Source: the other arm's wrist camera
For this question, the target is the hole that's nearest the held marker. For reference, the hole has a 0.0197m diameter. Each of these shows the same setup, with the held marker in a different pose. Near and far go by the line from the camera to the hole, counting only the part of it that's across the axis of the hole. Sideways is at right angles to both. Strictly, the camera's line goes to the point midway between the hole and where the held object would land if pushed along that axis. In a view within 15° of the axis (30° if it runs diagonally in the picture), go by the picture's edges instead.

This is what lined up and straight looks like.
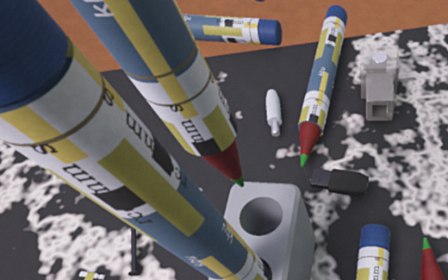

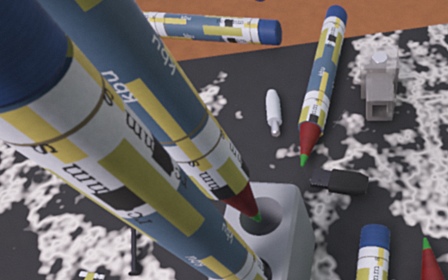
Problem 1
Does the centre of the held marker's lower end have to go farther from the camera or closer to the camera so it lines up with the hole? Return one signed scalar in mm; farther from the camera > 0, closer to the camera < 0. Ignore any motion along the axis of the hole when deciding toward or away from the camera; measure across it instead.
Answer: +7.1
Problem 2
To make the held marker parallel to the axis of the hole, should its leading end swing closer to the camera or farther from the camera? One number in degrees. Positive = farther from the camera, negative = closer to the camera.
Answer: +6.4
